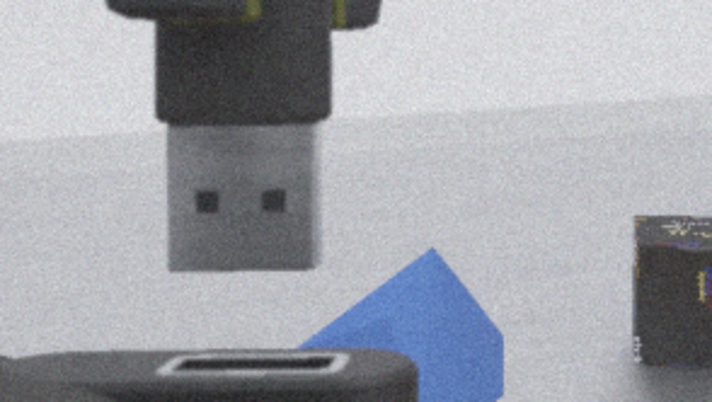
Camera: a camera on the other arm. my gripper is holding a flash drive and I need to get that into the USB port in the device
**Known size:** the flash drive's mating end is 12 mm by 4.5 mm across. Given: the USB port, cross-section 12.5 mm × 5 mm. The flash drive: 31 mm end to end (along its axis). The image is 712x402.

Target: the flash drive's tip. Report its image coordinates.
[246, 268]
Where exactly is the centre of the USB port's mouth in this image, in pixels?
[255, 364]
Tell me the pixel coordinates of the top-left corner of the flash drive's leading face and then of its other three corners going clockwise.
[166, 273], [180, 265], [323, 263], [316, 270]
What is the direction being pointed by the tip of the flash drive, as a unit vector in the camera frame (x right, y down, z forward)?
[0.01, 1.00, -0.02]
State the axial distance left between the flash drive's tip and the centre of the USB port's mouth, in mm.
7.4 mm
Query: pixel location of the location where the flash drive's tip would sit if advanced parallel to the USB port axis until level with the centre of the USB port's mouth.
[247, 358]
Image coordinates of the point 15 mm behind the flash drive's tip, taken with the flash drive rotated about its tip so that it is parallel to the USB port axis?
[245, 85]
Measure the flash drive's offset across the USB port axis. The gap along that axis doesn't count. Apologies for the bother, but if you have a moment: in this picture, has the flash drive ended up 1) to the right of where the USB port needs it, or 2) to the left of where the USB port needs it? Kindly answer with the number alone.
2
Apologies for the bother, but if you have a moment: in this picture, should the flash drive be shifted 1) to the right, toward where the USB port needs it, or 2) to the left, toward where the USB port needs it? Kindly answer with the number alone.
1
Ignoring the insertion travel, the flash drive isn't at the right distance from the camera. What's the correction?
Bring it closer to the camera.
